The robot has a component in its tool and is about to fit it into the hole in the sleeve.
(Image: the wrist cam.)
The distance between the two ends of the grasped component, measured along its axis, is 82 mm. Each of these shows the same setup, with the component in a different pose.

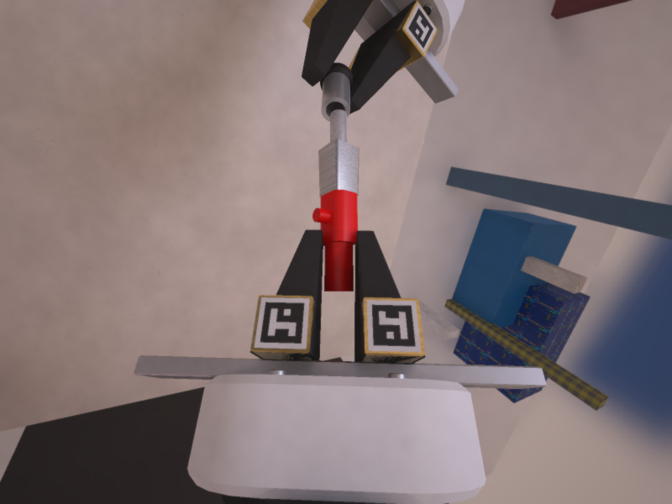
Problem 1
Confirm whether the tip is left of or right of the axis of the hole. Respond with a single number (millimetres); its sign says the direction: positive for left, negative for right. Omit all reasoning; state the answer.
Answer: -1.5
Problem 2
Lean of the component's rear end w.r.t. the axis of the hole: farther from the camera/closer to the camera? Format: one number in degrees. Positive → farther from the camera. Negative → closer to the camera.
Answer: 19
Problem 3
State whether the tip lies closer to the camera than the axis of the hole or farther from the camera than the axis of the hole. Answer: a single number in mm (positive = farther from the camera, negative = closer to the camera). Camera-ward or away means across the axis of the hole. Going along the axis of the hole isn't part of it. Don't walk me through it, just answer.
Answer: 1.0
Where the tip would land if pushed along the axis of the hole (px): (338, 112)
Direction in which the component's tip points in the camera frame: [0.00, -0.99, 0.15]

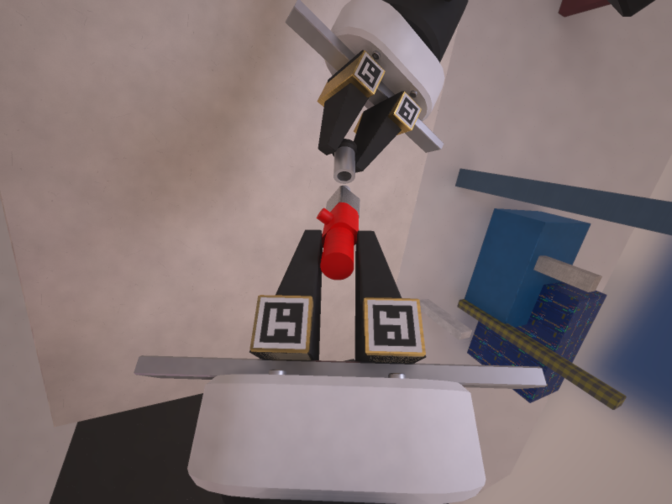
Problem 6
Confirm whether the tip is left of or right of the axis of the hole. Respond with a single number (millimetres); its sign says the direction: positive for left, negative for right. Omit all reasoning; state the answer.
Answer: 0.0
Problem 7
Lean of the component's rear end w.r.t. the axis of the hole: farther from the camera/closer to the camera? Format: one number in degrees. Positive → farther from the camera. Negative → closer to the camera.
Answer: -31
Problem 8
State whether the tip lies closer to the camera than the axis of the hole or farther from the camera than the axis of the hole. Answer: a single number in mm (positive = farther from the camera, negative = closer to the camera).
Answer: 2.0
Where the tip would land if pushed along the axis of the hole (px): (344, 178)
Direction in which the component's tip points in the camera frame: [0.07, -0.51, 0.86]

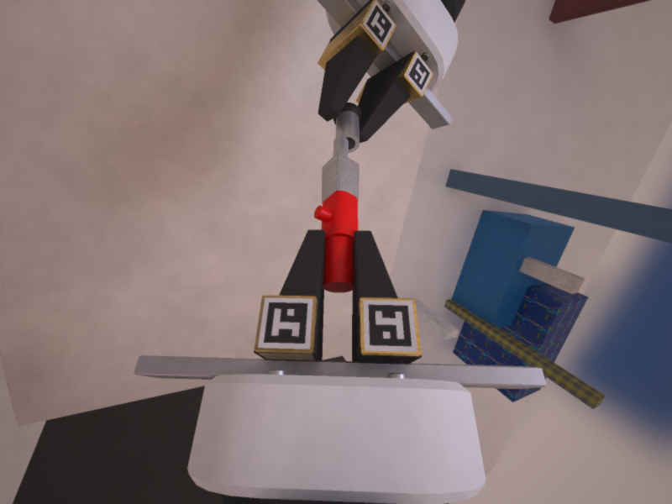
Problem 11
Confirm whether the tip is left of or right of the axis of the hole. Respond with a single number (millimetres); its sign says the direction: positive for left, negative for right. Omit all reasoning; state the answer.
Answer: 3.5
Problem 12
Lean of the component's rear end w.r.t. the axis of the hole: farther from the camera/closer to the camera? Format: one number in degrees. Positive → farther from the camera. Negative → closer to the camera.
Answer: 0
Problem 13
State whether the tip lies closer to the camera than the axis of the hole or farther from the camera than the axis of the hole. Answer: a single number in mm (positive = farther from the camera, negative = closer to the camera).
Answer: -5.3
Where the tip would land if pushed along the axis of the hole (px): (341, 136)
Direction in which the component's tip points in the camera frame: [0.03, -0.88, 0.47]

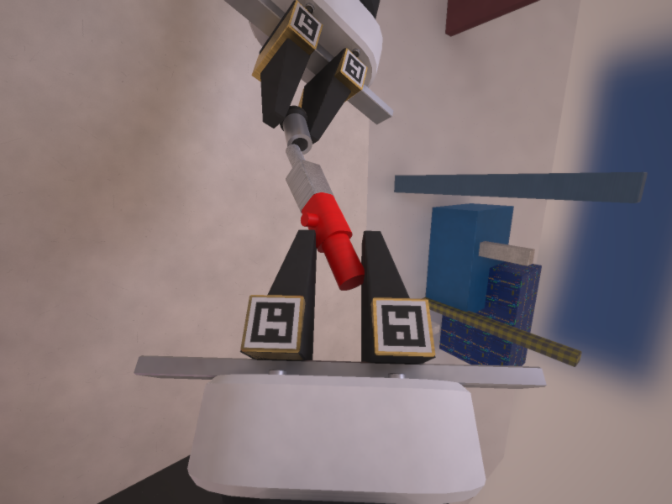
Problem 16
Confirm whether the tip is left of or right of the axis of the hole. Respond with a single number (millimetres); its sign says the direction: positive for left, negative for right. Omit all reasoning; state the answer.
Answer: 4.5
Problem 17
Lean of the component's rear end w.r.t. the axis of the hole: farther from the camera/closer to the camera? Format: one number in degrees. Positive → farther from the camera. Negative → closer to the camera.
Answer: 3
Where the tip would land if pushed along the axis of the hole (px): (291, 146)
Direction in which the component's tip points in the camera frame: [-0.36, -0.81, 0.47]

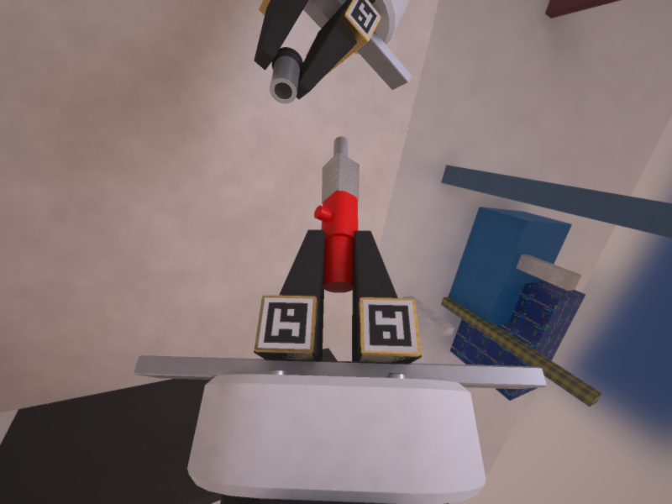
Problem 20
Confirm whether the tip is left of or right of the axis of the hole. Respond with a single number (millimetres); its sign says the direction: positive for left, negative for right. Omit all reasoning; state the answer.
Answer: -31.9
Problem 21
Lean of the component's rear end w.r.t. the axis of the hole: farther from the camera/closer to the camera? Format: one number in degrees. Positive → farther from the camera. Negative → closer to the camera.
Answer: 0
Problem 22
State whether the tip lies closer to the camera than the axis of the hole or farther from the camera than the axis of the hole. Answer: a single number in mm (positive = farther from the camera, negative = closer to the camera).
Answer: 14.2
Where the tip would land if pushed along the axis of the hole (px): (341, 123)
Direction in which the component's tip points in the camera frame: [0.03, -0.88, 0.47]

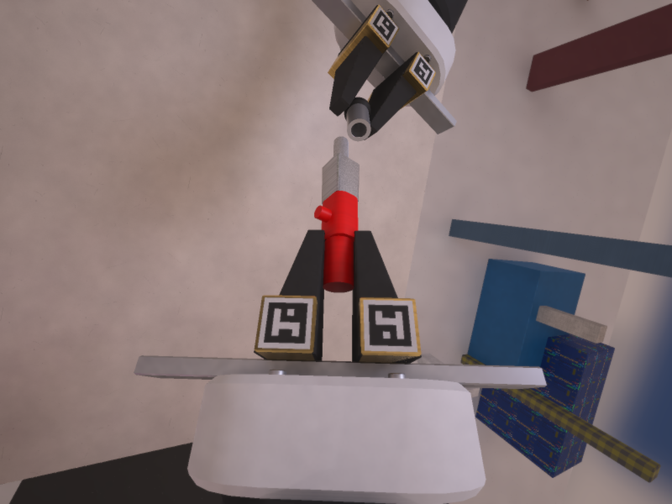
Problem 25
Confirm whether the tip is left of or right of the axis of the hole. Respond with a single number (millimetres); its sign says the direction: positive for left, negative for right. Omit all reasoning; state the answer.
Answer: 10.0
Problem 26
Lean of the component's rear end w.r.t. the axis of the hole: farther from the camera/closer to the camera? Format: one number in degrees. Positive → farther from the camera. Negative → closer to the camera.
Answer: 11
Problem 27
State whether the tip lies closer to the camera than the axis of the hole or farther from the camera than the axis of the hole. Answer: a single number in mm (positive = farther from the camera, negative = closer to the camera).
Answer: -2.7
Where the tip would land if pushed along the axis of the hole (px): (341, 127)
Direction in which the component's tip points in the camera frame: [0.03, -0.88, 0.47]

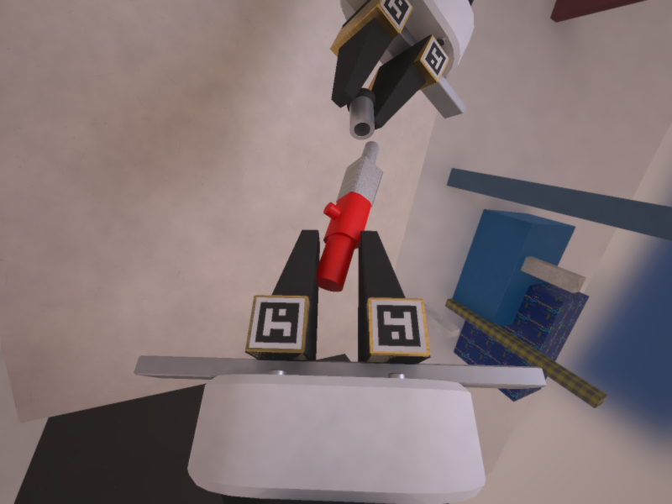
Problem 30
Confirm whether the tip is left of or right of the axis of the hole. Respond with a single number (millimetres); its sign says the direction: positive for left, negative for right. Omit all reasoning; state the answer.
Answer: -5.0
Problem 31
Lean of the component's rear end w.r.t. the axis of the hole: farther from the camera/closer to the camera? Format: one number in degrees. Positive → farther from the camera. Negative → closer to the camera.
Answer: -3
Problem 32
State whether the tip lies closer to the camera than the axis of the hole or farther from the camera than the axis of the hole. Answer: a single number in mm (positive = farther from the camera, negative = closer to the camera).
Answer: 3.0
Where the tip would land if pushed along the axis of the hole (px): (371, 133)
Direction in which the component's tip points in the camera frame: [0.28, -0.84, 0.47]

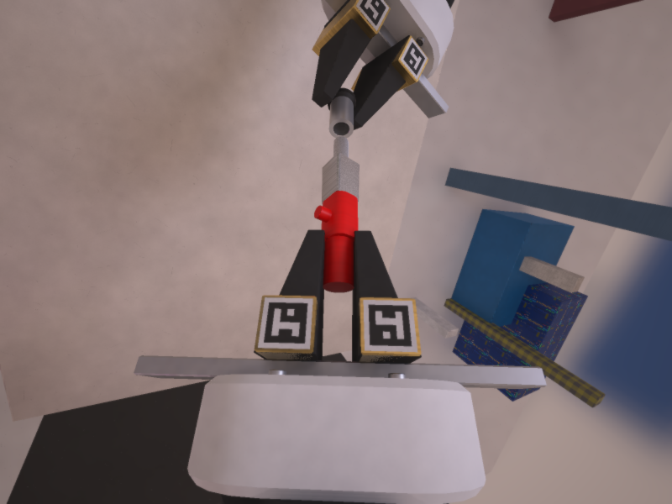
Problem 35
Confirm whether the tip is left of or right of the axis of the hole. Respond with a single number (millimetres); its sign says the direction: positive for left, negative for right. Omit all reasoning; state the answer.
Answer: 0.0
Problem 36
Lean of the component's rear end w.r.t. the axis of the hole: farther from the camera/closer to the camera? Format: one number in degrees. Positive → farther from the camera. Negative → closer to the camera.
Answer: 0
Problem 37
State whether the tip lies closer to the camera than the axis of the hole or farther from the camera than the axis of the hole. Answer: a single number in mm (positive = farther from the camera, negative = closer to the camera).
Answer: 0.0
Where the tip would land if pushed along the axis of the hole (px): (341, 129)
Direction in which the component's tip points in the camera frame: [0.03, -0.88, 0.47]
